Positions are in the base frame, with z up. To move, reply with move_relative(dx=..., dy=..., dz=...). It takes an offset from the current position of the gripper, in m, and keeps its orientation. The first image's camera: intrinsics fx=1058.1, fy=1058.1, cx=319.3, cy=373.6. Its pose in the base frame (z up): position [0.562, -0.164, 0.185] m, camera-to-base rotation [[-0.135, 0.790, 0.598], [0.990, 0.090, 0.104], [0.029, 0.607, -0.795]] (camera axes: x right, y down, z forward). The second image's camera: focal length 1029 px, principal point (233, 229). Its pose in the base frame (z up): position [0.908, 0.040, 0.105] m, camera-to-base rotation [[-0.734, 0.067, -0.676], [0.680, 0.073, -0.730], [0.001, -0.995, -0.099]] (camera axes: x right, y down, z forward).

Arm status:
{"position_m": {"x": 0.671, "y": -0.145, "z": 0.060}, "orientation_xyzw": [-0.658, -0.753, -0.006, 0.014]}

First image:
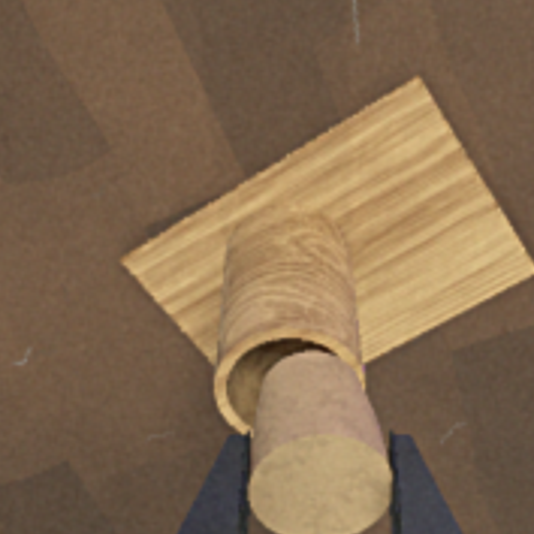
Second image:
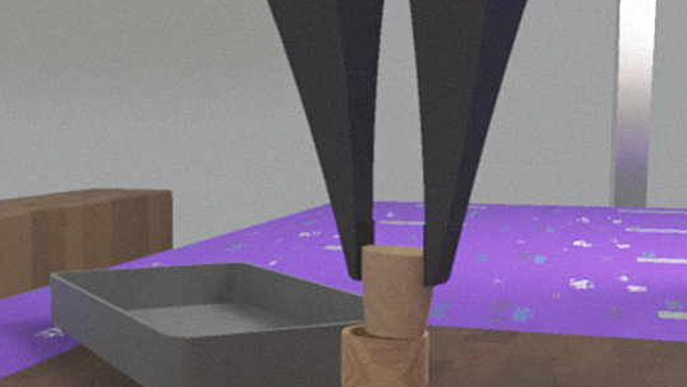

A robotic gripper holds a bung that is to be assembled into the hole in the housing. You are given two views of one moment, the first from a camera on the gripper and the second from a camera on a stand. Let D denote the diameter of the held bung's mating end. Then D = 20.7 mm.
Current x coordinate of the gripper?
0.671 m
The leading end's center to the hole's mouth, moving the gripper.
move_relative(dx=0.000, dy=-0.004, dz=-0.001)
